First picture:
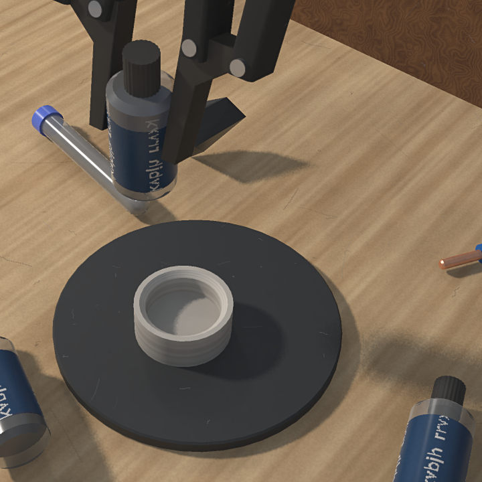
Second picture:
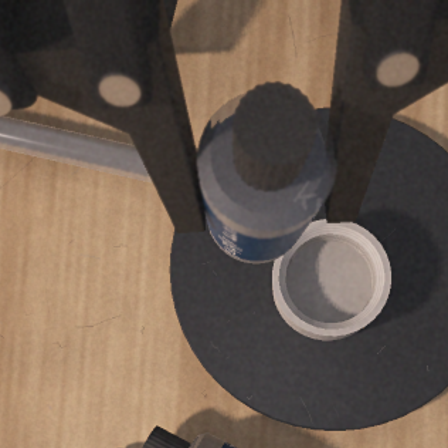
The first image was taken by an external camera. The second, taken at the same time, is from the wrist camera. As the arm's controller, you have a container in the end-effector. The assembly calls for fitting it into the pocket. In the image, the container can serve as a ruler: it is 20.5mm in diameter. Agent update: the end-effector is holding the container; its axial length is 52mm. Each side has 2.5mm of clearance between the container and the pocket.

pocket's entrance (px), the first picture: (183, 302)
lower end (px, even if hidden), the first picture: (144, 180)
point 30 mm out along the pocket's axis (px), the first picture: (184, 238)
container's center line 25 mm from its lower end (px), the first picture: (143, 123)
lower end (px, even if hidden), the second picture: (255, 216)
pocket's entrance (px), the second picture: (331, 276)
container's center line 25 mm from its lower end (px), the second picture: (262, 184)
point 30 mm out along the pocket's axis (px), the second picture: (344, 250)
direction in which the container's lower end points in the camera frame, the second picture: [-0.04, -0.01, 1.00]
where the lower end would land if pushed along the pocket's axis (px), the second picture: (260, 259)
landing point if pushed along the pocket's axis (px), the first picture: (147, 266)
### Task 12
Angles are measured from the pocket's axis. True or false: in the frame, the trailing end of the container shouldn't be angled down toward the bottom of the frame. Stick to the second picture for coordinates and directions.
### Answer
True
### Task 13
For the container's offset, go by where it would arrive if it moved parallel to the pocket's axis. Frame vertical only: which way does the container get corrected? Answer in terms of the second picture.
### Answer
Toward the bottom
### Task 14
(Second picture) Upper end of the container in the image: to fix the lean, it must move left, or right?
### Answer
left
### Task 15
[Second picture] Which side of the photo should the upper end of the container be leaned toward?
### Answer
The left.
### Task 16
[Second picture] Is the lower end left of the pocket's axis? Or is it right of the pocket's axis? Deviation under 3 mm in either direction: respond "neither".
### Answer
left
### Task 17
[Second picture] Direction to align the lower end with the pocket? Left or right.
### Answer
right
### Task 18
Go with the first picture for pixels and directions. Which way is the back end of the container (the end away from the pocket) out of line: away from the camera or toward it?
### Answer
Toward it
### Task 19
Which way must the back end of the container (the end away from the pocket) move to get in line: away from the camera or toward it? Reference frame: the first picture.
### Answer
Away from the camera
